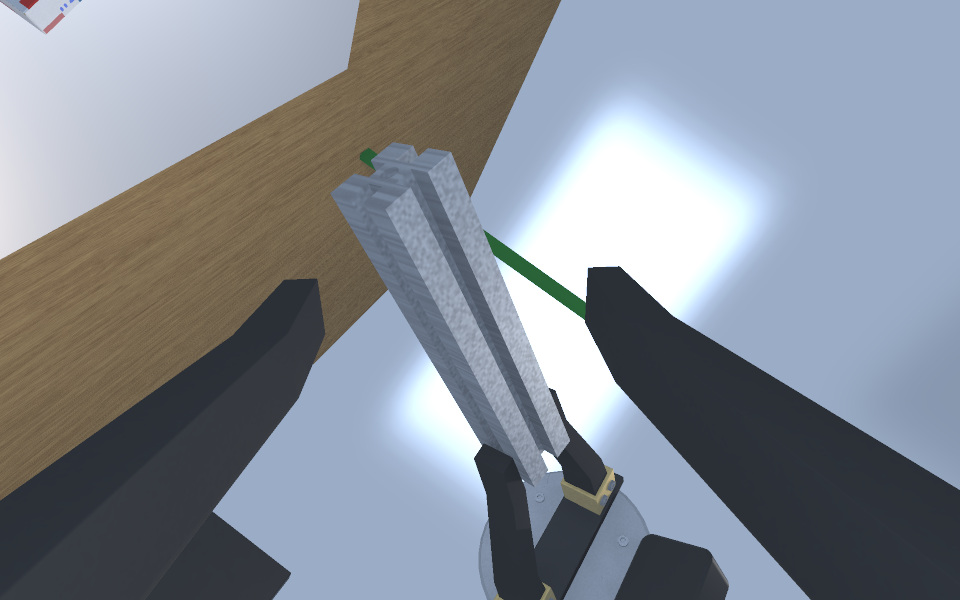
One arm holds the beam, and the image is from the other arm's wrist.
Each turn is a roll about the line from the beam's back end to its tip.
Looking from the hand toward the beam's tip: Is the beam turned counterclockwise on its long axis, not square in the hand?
Yes

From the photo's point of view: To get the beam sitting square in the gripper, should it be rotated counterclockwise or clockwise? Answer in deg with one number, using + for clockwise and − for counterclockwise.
-7

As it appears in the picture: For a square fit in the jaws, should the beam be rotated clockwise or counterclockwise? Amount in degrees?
Counterclockwise, 7°
